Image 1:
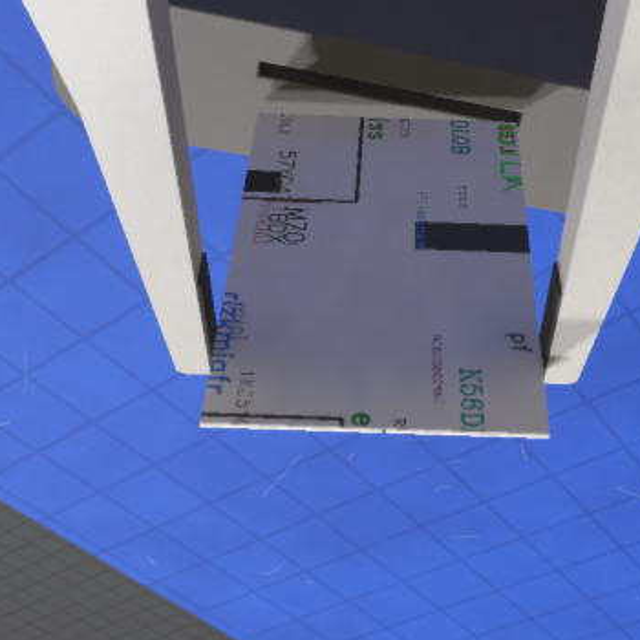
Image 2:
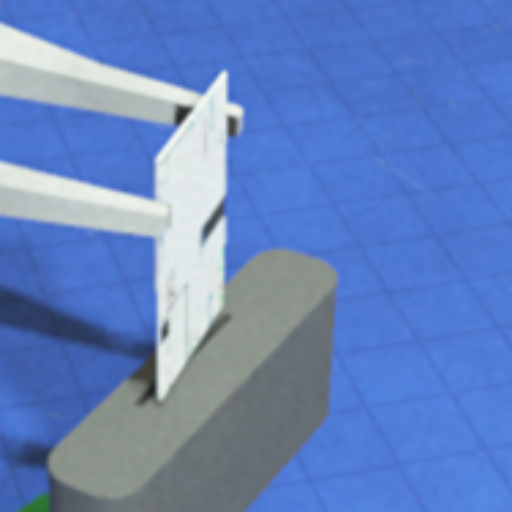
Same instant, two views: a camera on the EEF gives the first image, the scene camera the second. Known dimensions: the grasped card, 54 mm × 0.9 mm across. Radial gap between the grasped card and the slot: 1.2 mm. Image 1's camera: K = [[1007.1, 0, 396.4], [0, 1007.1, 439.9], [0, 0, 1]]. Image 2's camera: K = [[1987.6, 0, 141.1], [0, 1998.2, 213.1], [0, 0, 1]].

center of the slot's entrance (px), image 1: (392, 95)
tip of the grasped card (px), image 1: (387, 119)
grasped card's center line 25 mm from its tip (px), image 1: (384, 191)
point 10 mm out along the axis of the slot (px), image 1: (392, 122)
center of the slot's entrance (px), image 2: (184, 357)
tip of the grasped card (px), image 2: (191, 350)
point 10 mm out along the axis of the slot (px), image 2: (184, 332)
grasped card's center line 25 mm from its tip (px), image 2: (191, 285)
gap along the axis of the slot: 4.4 mm
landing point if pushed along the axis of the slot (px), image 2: (191, 361)
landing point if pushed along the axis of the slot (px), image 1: (387, 107)

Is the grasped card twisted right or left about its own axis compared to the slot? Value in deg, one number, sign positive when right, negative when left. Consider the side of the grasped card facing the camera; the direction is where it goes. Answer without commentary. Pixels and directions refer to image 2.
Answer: 10.0

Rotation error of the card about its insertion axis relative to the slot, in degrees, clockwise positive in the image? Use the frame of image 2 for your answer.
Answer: -10.0

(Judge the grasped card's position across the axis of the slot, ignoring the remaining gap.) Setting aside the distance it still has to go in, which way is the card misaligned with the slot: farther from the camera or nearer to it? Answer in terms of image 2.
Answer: Nearer

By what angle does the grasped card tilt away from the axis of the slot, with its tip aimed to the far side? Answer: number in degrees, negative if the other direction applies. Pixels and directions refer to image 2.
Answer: 0.1
